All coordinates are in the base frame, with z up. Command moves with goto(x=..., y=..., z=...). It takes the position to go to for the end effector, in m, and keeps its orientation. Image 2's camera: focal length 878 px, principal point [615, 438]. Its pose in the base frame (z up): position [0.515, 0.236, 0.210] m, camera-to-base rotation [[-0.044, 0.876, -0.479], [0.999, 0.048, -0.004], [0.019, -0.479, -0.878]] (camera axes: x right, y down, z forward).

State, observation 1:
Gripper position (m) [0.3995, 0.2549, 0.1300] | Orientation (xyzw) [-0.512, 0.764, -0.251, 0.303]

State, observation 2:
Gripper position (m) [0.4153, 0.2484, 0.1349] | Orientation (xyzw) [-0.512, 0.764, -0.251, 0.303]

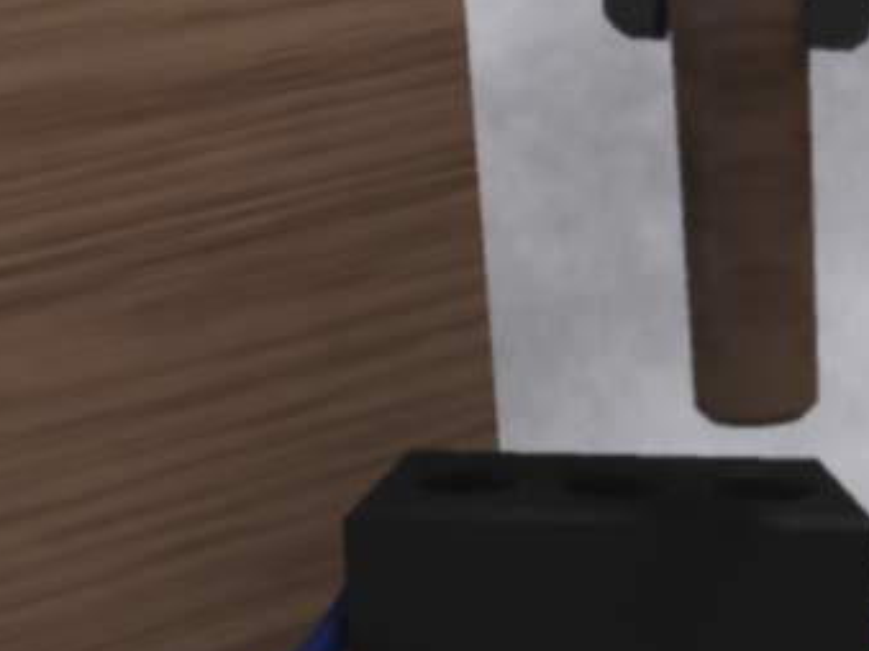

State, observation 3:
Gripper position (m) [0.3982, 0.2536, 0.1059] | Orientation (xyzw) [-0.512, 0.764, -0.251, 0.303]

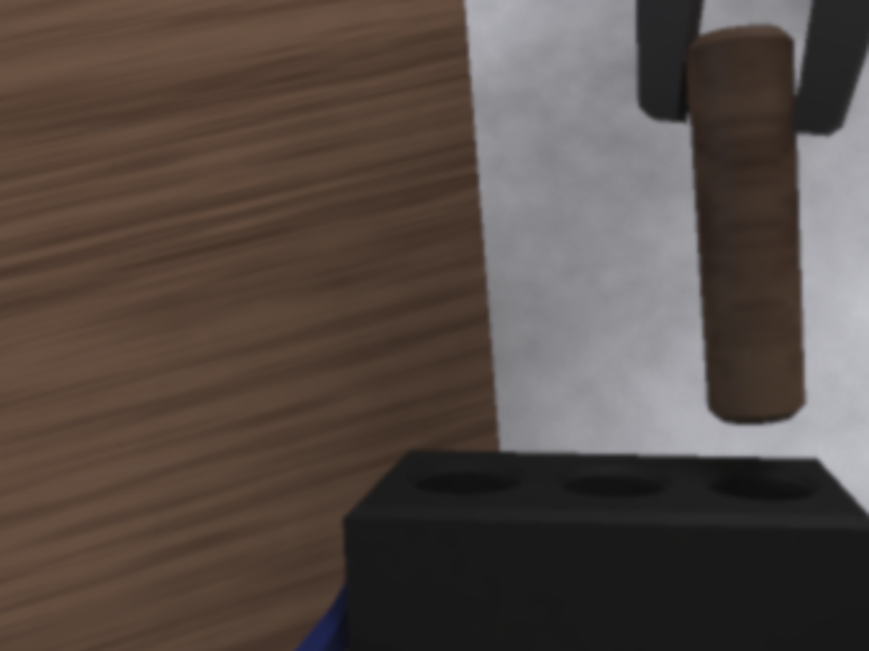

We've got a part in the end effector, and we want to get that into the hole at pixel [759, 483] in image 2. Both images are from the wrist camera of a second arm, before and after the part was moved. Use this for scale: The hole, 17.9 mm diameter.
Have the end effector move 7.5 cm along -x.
goto(x=0.3232, y=0.2536, z=0.1059)
